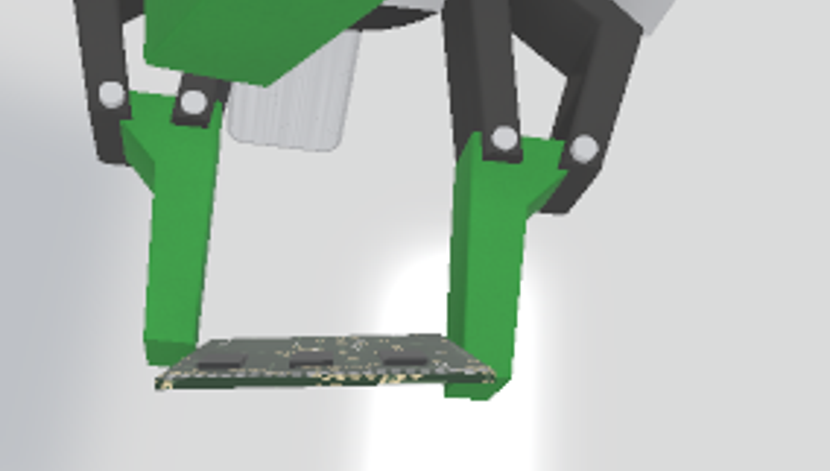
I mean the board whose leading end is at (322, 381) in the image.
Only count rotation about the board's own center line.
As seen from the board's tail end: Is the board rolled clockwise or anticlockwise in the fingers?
Clockwise
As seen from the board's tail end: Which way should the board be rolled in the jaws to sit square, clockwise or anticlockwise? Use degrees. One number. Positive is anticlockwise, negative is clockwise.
8
